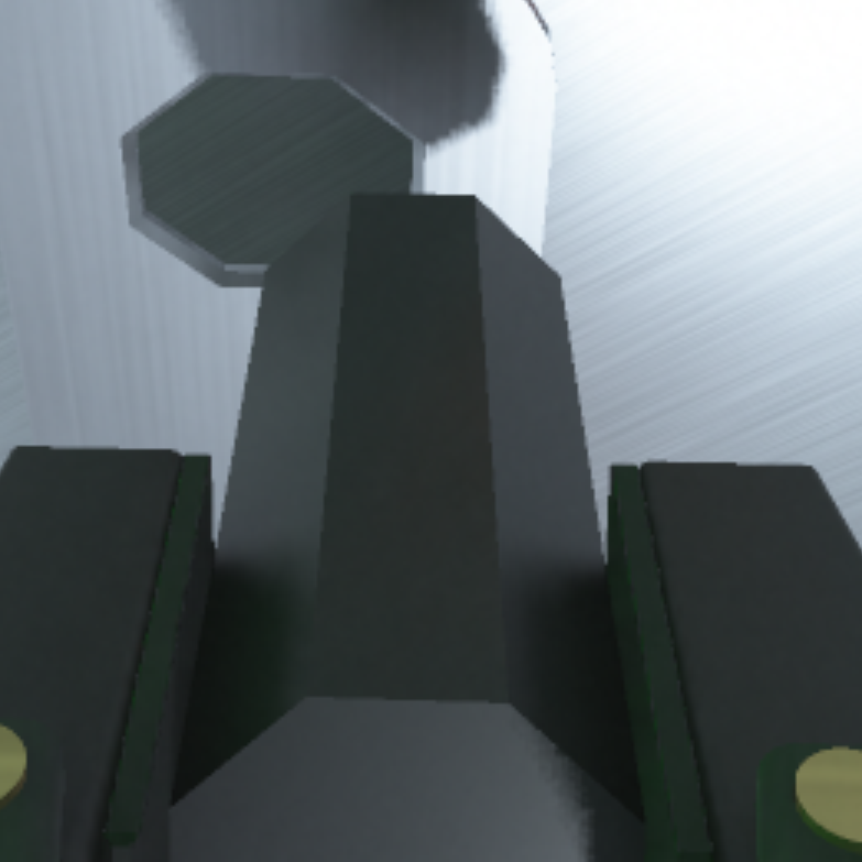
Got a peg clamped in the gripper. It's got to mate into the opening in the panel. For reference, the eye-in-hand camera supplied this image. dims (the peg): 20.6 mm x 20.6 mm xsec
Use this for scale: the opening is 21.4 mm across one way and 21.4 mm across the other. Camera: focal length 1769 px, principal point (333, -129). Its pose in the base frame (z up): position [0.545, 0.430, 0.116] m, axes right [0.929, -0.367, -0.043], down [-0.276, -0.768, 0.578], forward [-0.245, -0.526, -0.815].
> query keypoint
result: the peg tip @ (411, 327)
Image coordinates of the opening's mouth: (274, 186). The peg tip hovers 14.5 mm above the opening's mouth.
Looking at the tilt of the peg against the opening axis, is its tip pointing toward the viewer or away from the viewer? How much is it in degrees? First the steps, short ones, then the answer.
If it were straight, the peg would be seen about 50° from end-on
It's seen about 30° from end-on
Its rear end leans 50 - 30 = 20° toward the viewer, so its tip points away from the viewer
So: 20° away

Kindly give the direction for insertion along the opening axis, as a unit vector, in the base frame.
[0.00, 0.00, -1.00]

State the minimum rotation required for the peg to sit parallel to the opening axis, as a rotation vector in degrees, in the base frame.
[19, -7, 0]

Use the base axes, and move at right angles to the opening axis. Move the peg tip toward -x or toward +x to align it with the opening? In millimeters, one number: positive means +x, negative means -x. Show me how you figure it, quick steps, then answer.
Move to the right ≈ -10.7 mm, along [0.92, -0.40, 0.00]
Move away from the viewer ≈ 1.6 mm, along [-0.40, -0.92, 0.00]
x: -10.7 × 0.92 + 1.6 × -0.4 = -10.5 mm
So: -10.5

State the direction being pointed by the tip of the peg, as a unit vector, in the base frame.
[-0.12, -0.32, -0.94]

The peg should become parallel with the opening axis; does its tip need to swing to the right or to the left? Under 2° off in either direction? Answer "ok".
ok

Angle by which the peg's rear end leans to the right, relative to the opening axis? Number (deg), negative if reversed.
-1

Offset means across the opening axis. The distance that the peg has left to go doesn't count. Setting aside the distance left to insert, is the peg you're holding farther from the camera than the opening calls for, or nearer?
Nearer

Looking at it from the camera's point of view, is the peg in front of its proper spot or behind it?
front

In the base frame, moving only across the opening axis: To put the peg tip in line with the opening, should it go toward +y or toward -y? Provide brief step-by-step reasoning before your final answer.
Move to the right ≈ -10.7 mm, along [0.92, -0.40, 0.00]
Move away from the viewer ≈ 1.6 mm, along [-0.40, -0.92, 0.00]
y: -10.7 × -0.4 + 1.6 × -0.92 = 2.8 mm
So: +y

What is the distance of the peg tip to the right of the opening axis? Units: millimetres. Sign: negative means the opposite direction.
10.7

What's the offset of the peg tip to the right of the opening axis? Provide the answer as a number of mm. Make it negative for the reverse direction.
10.7

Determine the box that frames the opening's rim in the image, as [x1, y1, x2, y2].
[134, 82, 412, 281]

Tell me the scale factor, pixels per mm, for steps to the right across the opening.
12.9

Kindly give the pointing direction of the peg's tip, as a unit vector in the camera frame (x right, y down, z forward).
[0.05, -0.26, 0.96]

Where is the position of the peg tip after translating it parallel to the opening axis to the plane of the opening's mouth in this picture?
(412, 179)
